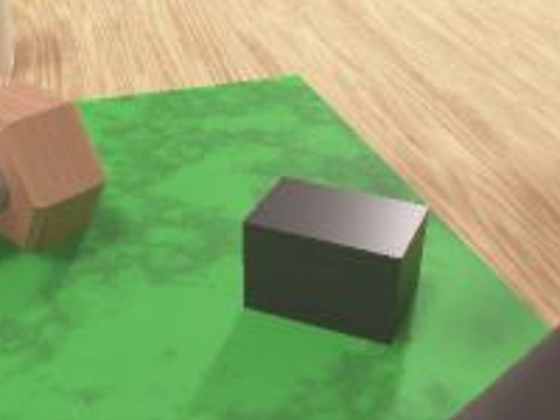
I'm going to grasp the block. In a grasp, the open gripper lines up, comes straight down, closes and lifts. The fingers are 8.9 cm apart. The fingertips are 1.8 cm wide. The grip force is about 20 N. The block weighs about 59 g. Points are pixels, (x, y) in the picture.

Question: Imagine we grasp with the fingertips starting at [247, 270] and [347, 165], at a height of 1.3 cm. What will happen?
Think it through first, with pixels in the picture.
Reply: Way in: a finger hits the block at [270, 222].
Answer: A finger hits the block on the way in.
